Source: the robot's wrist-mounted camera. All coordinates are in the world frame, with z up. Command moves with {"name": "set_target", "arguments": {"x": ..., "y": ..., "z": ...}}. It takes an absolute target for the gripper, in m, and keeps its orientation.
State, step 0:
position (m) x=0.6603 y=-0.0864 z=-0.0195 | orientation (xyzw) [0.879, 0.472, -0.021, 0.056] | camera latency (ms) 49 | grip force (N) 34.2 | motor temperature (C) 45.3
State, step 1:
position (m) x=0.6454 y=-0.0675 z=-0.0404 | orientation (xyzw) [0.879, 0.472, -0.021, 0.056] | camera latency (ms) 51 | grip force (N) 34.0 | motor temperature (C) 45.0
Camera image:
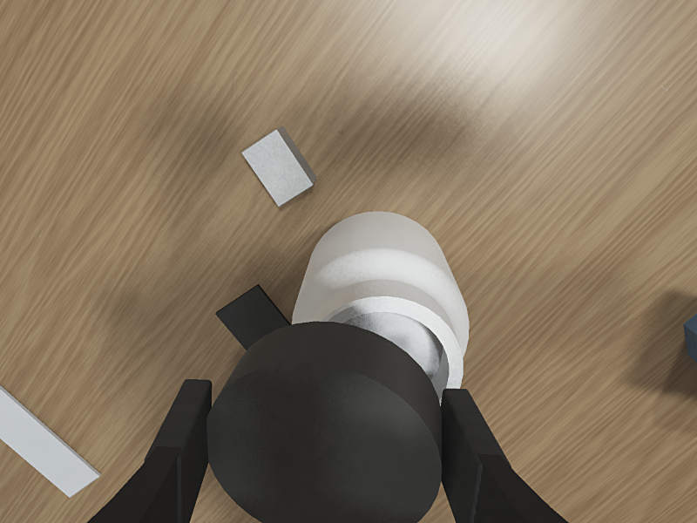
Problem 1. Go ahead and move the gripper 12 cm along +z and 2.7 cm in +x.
{"name": "set_target", "arguments": {"x": 0.6724, "y": -0.0675, "z": 0.0796}}
